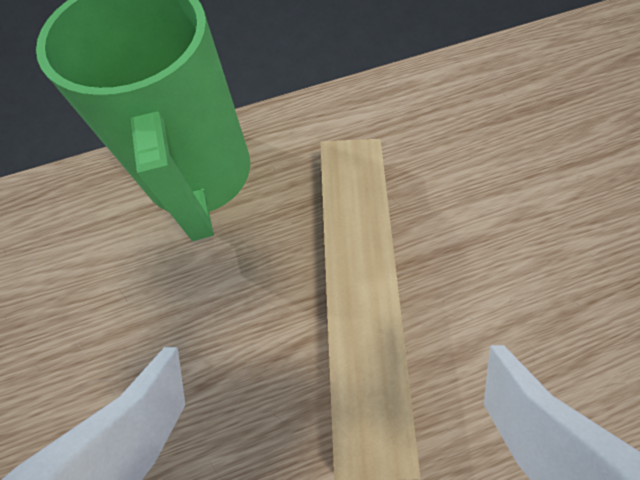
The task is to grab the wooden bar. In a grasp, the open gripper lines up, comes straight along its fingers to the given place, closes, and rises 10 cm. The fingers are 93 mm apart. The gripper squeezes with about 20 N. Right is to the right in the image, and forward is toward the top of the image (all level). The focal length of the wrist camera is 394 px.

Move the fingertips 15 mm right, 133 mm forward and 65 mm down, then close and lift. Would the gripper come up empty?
No

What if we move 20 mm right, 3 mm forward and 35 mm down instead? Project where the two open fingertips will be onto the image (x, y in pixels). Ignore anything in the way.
[263, 376] and [504, 375]

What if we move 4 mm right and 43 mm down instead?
[228, 386] and [459, 386]

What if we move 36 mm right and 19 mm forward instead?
[300, 314] and [591, 312]

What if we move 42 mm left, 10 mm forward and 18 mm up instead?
[17, 333] and [349, 331]

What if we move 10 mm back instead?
[176, 412] and [492, 412]

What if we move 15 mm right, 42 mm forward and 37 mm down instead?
[258, 283] and [473, 281]

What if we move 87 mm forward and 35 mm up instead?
[182, 77] and [478, 69]

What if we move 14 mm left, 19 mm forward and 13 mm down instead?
[163, 324] and [423, 322]
